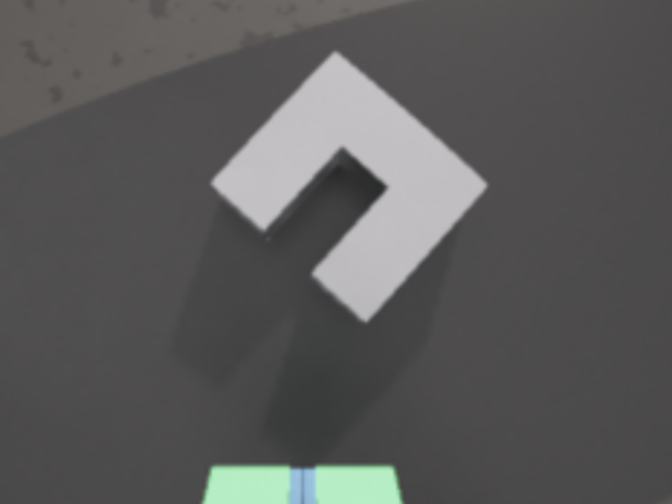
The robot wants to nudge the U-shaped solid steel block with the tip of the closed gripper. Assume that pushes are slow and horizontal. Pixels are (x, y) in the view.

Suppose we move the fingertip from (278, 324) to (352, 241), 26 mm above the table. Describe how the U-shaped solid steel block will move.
It slides, and turns counterclockwise by about 25° (seen from above).
